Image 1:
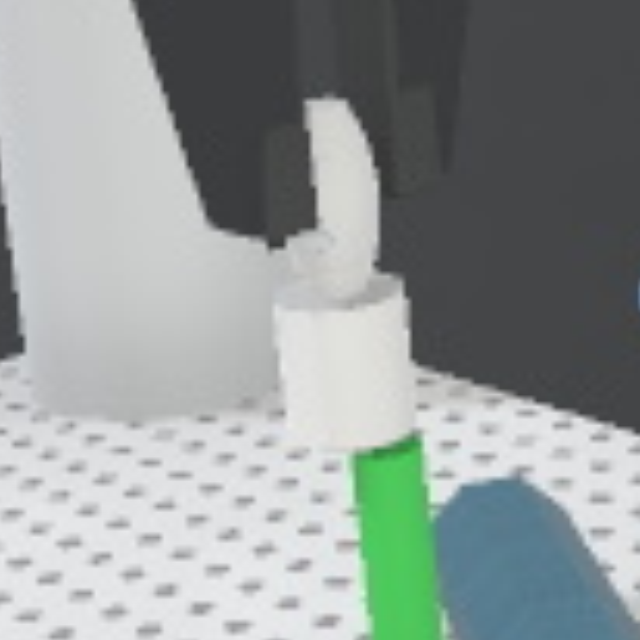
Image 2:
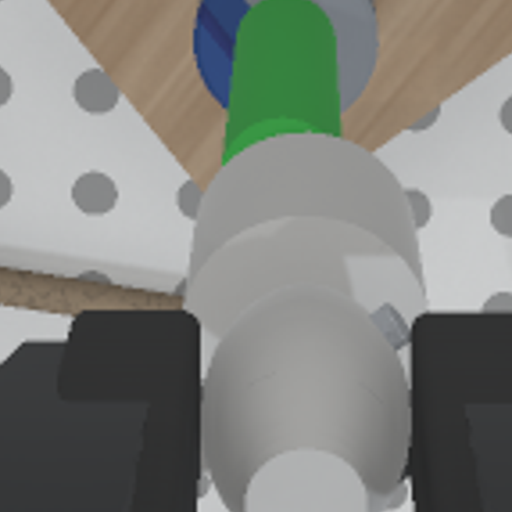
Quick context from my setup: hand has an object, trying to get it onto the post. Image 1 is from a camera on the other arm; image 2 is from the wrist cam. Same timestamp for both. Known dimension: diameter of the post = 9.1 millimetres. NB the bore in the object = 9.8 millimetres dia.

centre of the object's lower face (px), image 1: (353, 429)
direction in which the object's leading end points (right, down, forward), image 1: [0.10, 0.97, 0.21]
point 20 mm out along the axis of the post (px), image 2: (279, 277)
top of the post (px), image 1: (386, 444)
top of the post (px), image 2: (282, 178)
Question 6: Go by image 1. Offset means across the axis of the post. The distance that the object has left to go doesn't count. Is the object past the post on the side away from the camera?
Yes
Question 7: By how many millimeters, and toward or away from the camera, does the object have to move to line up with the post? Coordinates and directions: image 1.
2 mm toward the camera.
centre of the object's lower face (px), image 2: (304, 238)
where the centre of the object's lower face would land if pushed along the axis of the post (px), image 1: (354, 441)
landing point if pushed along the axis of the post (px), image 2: (304, 230)
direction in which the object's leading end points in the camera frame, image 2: [0.00, -0.38, 0.93]
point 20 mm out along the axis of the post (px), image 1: (369, 289)
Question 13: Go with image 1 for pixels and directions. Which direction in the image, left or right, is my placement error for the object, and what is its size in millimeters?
Left, 4 mm
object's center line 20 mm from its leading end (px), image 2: (305, 346)
